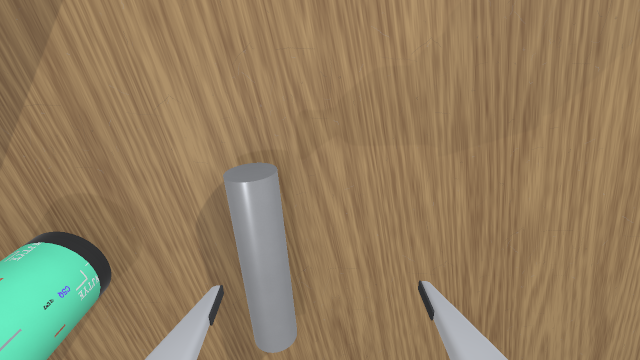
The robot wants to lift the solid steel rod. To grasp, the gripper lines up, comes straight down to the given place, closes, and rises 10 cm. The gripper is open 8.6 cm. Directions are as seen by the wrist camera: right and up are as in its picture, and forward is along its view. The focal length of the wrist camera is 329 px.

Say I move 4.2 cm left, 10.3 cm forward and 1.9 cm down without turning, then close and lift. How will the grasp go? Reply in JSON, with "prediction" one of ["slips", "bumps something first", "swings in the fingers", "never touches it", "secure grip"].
{"prediction": "secure grip"}

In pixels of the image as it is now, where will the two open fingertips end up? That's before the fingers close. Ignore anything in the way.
[207, 268] and [321, 266]
